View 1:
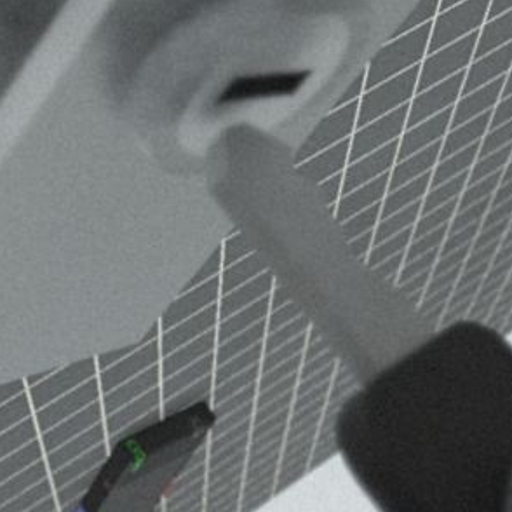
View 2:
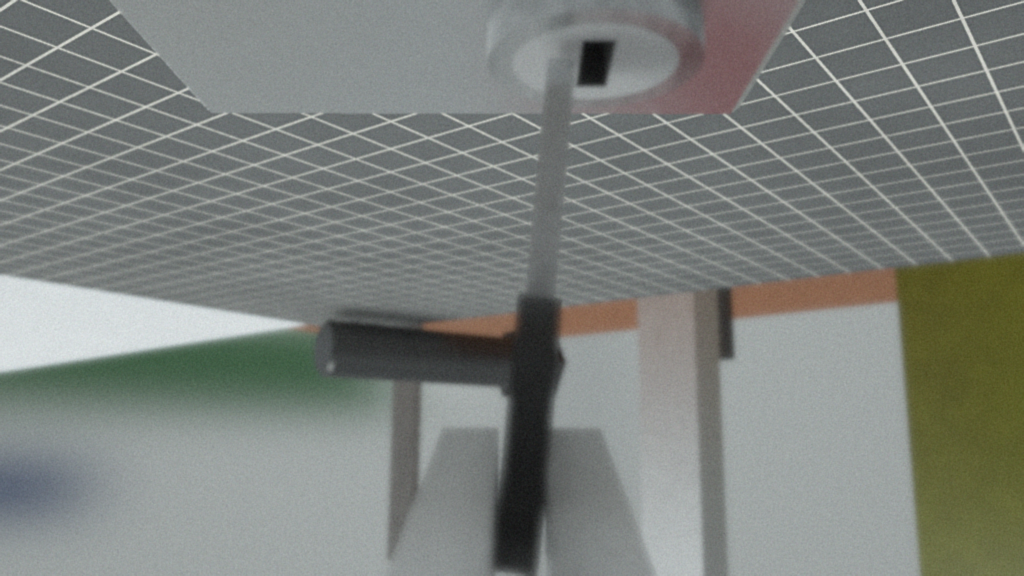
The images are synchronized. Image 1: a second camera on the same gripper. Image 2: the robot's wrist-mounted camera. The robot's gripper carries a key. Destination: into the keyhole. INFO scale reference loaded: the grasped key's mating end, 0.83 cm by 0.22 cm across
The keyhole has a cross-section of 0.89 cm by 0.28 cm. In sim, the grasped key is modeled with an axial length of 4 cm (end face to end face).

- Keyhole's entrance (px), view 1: (264, 85)
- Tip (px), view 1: (225, 133)
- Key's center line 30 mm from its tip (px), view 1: (494, 477)
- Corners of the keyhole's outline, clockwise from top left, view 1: (233, 75), (314, 68), (293, 94), (211, 104)
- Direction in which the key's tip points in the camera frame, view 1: [-0.62, -0.79, 0.01]
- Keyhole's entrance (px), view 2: (595, 64)
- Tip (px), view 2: (561, 63)
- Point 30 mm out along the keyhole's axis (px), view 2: (599, 414)
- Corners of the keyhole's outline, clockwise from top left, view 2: (582, 39), (616, 39), (606, 86), (575, 86)
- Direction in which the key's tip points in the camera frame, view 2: [0.09, -0.99, 0.07]
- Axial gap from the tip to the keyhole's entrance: 1.4 mm
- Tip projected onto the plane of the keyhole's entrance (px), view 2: (560, 48)
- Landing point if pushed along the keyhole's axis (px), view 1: (214, 119)
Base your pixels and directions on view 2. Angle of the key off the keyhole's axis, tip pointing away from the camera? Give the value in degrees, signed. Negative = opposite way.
-7
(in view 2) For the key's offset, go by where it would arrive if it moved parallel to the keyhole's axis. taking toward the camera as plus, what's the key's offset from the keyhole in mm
+3.1 mm
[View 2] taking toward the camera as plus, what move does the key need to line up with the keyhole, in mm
-3.1 mm
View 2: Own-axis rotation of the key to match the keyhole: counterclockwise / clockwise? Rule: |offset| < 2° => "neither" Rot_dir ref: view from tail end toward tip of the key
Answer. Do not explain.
neither
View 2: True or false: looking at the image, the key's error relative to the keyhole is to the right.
False
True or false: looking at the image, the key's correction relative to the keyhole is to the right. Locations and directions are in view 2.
True
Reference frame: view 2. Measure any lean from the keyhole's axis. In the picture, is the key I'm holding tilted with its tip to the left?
No
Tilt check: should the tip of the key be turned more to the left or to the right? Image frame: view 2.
left
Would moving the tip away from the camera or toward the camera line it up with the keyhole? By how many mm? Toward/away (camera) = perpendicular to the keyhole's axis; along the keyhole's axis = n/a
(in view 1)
Away, 0.7 mm
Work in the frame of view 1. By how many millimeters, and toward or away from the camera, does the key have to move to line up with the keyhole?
0.7 mm away from the camera.
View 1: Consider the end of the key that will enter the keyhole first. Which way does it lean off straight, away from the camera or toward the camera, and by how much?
Toward the camera, 9°
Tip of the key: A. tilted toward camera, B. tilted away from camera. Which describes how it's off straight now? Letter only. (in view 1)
A
